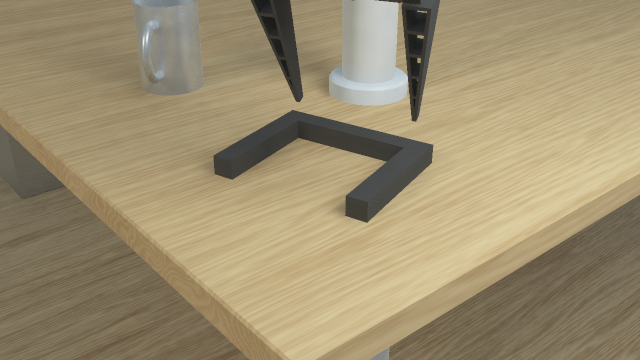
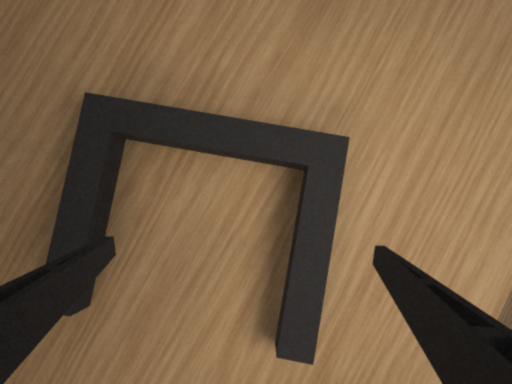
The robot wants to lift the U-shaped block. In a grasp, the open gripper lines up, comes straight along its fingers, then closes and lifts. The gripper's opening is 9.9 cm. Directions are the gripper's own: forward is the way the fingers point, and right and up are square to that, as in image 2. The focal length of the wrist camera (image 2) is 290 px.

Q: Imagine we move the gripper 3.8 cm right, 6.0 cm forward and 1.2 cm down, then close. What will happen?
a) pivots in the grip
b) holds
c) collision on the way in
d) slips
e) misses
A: b

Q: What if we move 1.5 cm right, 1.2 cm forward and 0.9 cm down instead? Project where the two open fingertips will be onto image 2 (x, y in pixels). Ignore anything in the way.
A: (166, 253) and (396, 261)

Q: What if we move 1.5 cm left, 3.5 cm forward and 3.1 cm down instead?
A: (125, 268) and (312, 275)
